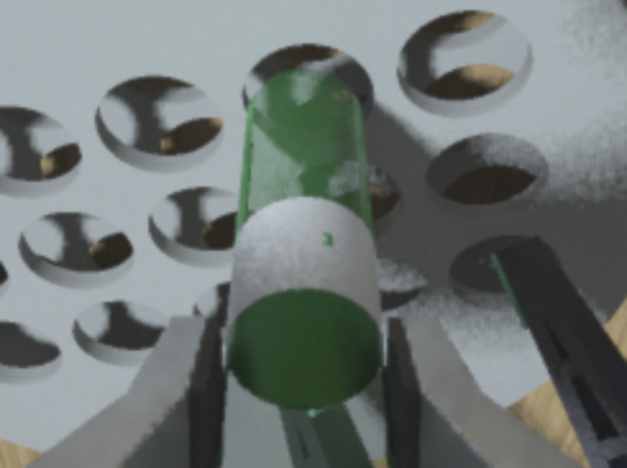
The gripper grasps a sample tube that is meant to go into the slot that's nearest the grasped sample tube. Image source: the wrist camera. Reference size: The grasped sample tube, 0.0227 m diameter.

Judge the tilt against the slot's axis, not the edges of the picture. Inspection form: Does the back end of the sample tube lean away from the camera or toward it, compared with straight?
The back end leans 12° toward the camera.
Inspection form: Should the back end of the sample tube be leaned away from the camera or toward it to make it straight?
The back end should be leaned 12° away from the camera.
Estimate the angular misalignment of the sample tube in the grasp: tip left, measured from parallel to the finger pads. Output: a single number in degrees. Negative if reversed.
0
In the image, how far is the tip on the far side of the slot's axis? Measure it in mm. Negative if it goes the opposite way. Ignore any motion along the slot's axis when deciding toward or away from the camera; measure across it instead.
1.9
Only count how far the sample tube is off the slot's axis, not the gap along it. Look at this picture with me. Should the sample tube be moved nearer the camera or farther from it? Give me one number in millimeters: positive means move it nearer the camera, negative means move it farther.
+1.9 mm
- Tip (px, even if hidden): (304, 118)
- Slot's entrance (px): (308, 97)
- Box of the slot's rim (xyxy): [242, 44, 374, 146]
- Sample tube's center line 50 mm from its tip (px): (304, 270)
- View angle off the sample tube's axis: 29°
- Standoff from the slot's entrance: 4.3 mm
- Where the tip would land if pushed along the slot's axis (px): (304, 104)
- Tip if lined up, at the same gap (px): (308, 111)
